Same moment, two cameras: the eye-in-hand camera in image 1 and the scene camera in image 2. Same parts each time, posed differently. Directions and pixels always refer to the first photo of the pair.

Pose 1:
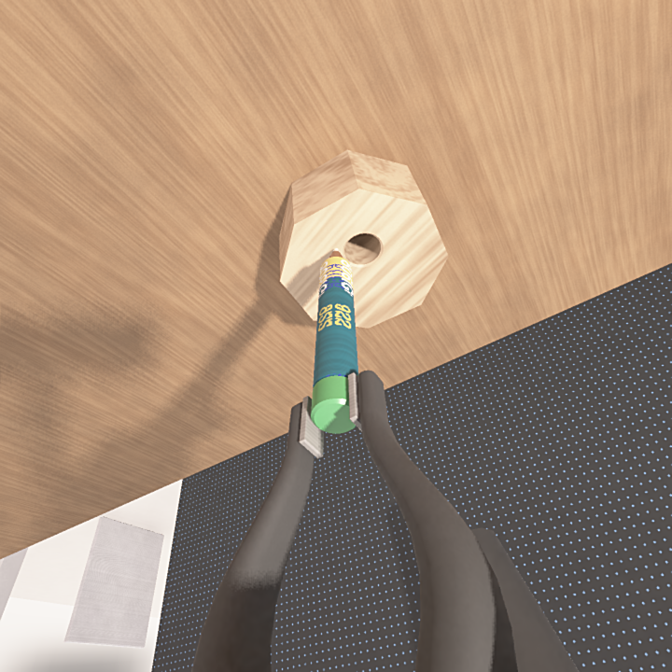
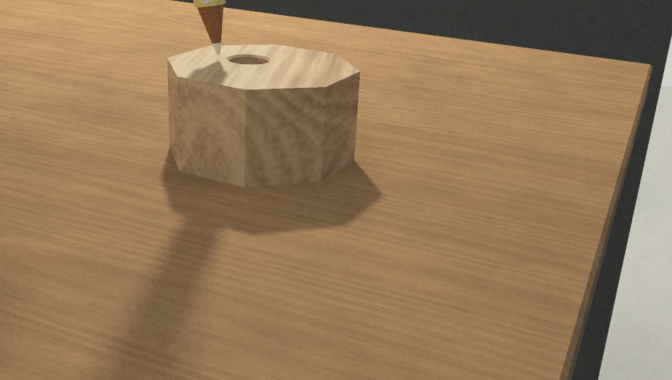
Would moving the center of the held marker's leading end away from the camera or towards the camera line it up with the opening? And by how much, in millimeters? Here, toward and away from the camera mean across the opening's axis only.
6.7 mm away

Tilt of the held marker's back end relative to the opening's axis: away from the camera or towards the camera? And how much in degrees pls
10° towards

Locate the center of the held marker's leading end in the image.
(336, 249)

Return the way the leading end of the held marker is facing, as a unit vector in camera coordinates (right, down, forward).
[0.00, -0.60, 0.80]

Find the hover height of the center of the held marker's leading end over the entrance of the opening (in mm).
2.7

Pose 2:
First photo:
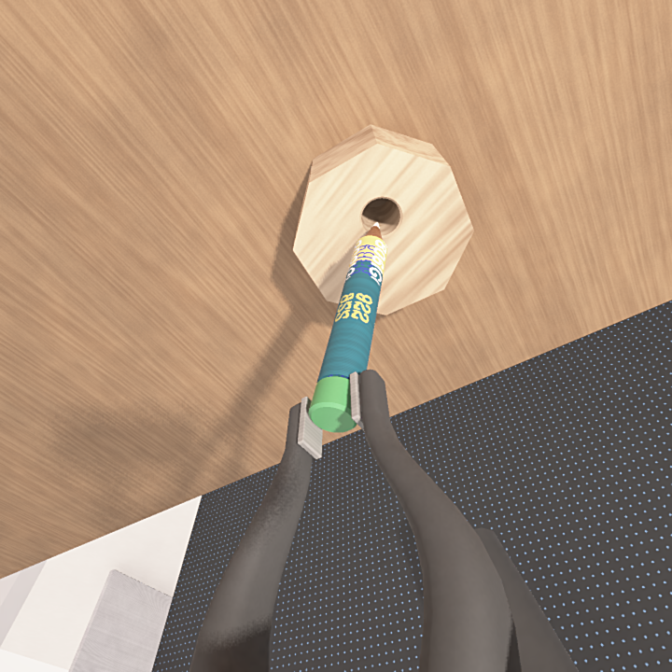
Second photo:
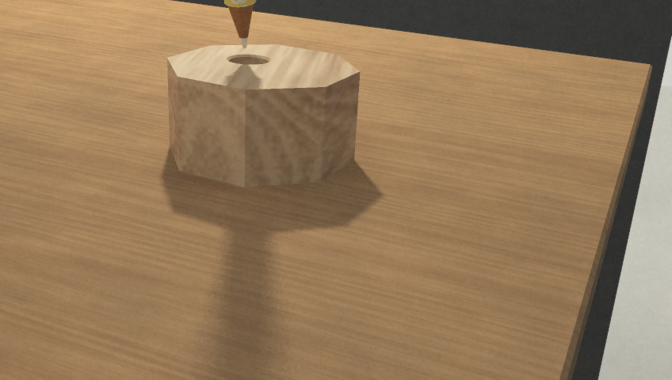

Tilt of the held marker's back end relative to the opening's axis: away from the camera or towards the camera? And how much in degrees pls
5° away

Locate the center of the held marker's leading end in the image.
(376, 223)

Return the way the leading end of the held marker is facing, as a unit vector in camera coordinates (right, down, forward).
[0.18, -0.69, 0.70]

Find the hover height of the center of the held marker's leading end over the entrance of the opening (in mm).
6.1

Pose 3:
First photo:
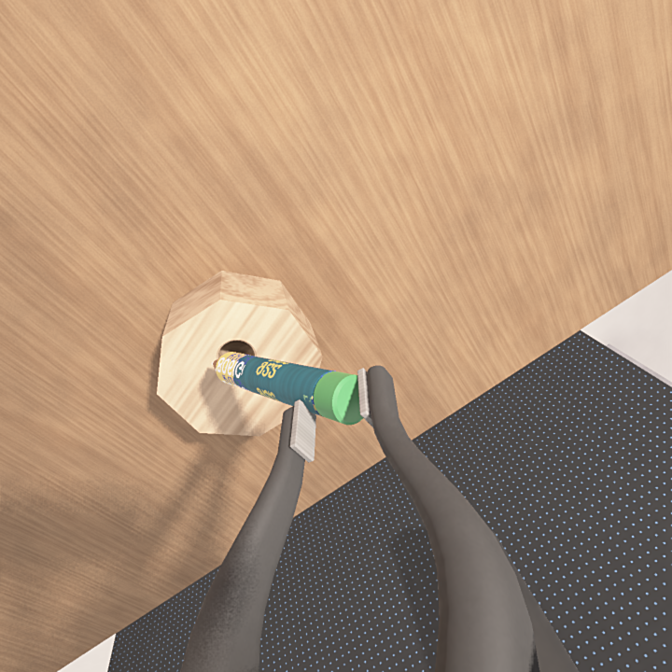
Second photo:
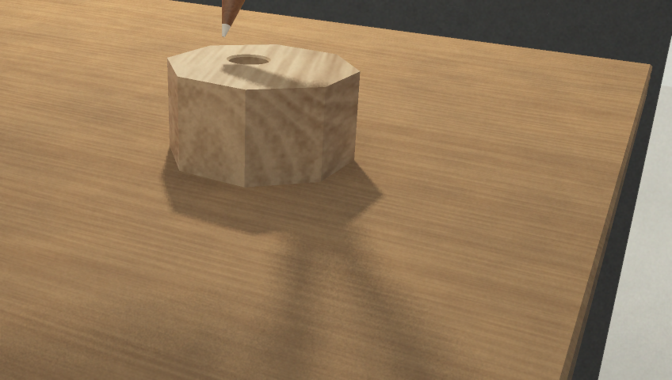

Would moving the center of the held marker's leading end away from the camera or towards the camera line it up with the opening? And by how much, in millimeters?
2.8 mm away

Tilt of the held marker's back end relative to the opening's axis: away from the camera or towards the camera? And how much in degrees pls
25° towards

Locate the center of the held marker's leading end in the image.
(212, 363)

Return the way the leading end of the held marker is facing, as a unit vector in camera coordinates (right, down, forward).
[-0.60, -0.04, 0.80]

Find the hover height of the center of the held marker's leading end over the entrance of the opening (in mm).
11.3

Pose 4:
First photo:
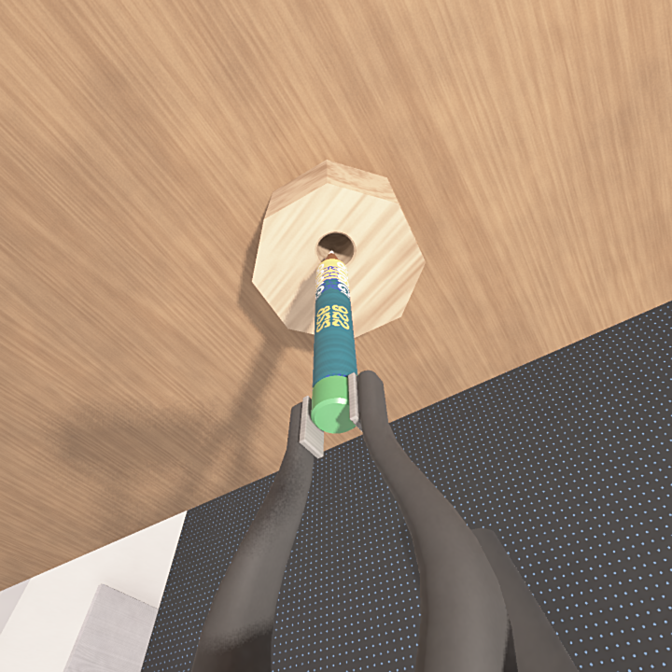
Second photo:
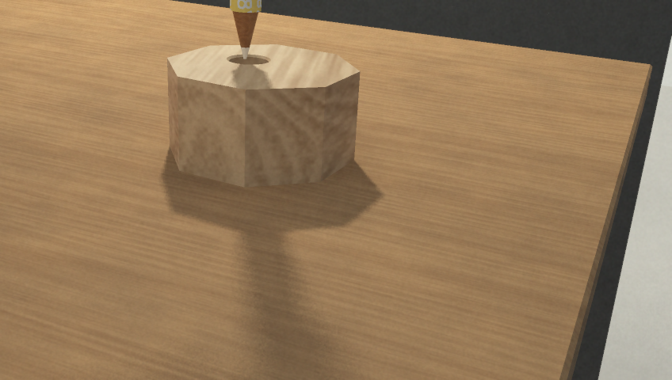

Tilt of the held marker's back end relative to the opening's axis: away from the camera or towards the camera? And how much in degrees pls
0°

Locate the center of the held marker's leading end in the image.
(331, 252)

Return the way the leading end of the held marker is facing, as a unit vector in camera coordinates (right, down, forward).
[-0.02, -0.59, 0.81]

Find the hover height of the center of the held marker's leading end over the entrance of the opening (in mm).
0.5
